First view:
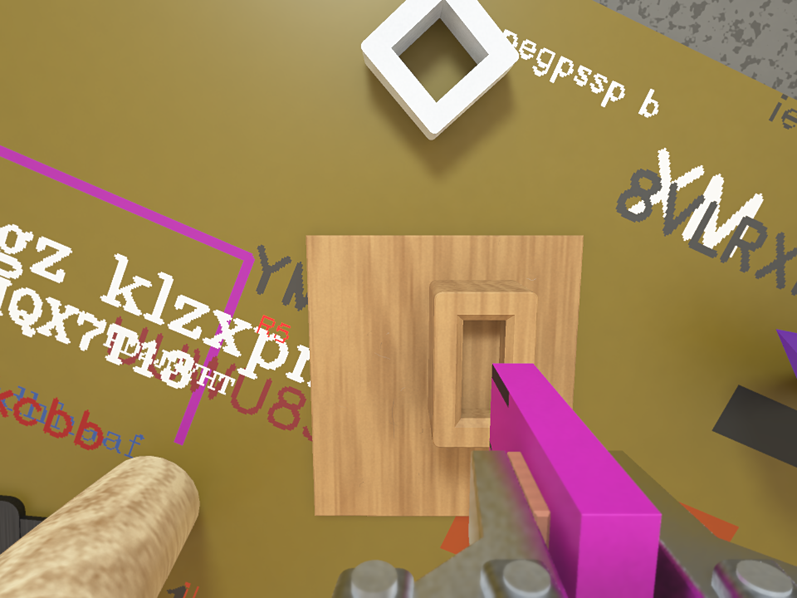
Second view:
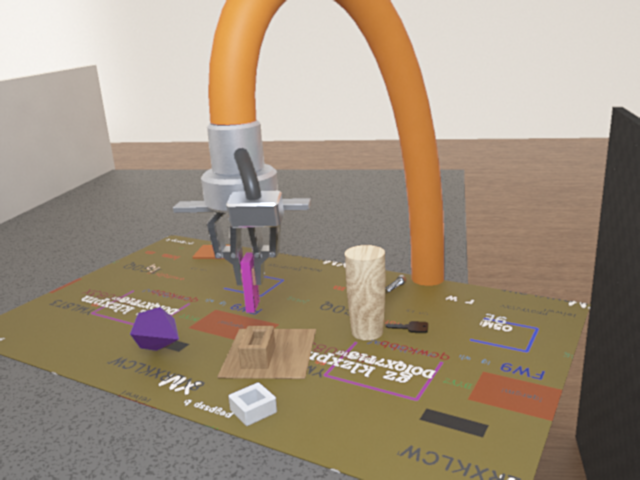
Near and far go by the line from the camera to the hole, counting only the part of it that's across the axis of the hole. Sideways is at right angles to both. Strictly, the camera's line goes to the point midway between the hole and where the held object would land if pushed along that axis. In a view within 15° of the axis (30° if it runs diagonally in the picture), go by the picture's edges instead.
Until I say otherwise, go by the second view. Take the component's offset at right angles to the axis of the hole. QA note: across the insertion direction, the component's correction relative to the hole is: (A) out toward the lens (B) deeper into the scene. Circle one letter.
B
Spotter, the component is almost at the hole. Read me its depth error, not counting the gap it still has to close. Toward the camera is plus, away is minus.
+0.7 mm
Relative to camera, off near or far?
Near
